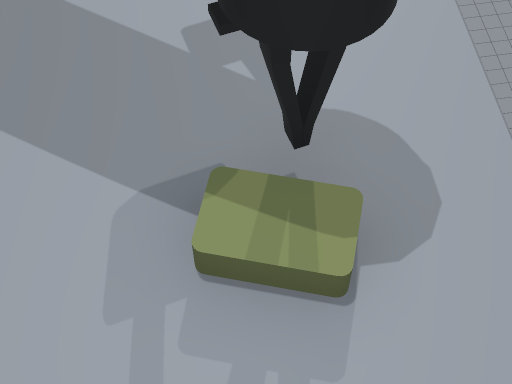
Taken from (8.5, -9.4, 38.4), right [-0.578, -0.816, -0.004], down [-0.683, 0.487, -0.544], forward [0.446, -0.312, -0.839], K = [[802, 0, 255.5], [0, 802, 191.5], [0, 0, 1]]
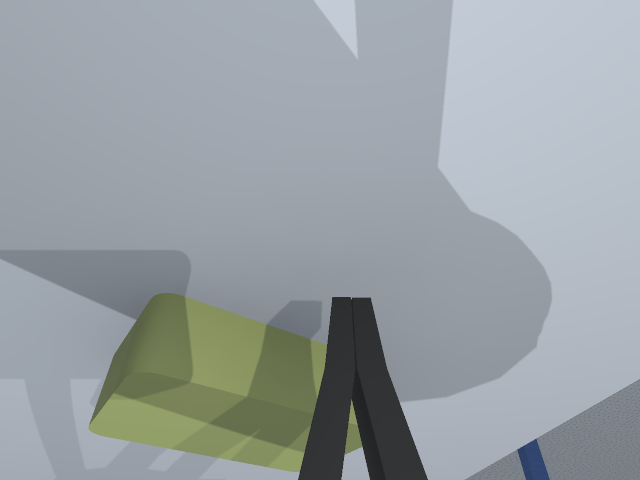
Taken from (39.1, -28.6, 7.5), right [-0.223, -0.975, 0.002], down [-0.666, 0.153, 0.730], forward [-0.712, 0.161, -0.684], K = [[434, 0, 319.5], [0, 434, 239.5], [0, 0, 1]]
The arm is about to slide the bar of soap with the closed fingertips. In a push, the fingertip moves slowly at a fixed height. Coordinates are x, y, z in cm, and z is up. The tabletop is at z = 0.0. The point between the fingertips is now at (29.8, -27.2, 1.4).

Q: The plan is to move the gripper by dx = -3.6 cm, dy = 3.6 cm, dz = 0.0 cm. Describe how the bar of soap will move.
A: It slides along with almost no turn.

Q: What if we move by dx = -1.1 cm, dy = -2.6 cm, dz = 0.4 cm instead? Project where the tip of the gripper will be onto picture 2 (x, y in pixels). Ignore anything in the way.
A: (456, 339)

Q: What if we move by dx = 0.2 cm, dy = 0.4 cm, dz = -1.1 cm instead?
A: (332, 278)

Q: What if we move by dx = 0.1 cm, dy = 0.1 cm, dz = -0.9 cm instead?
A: (343, 284)

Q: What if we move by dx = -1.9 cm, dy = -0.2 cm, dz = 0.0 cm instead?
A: (367, 349)
